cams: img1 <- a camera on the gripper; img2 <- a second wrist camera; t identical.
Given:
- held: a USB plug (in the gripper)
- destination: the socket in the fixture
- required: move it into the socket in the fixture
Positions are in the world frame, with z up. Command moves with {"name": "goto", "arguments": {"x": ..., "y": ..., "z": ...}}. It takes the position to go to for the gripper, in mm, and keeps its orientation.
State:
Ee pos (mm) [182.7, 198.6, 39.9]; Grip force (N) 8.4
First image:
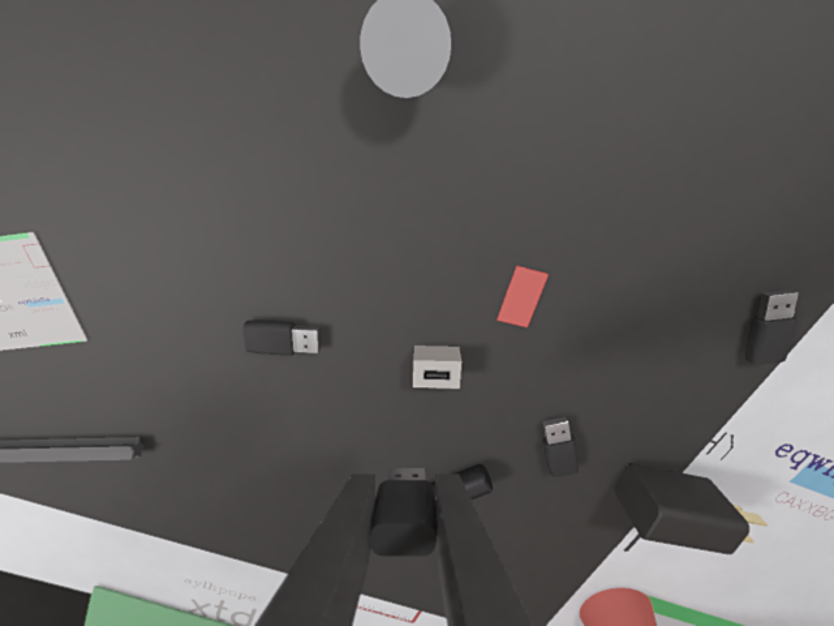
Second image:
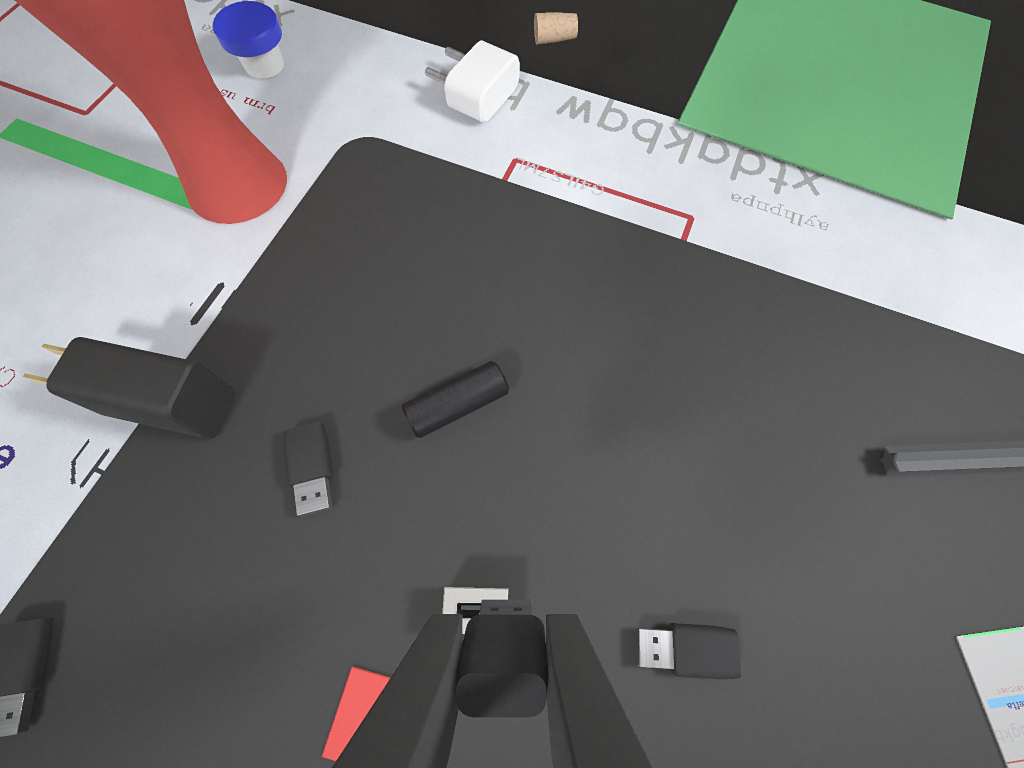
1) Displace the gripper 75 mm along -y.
{"name": "goto", "arguments": {"x": 182.7, "y": 123.6, "z": 39.9}}
